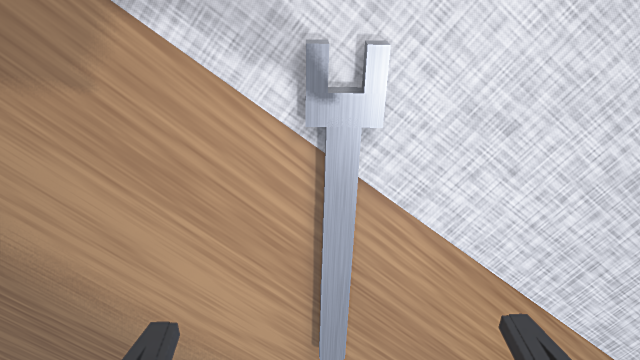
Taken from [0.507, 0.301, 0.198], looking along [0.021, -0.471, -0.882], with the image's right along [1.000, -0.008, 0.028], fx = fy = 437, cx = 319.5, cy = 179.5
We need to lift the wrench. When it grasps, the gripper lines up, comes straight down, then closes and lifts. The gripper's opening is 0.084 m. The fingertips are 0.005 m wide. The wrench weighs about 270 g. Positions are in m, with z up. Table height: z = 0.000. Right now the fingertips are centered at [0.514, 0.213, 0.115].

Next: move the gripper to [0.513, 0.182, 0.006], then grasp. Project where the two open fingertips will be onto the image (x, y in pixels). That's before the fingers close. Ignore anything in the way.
[239, 209] and [402, 206]

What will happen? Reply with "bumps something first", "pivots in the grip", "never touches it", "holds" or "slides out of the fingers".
holds

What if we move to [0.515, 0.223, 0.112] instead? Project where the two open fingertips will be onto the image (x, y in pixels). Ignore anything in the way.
[178, 292] and [505, 286]

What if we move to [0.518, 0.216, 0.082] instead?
[214, 243] and [472, 239]

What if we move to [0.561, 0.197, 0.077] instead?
[344, 275] and [576, 270]

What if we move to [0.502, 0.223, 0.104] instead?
[138, 271] and [447, 266]

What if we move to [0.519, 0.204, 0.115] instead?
[202, 351] and [510, 344]

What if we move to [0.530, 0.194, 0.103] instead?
[249, 340] and [521, 333]
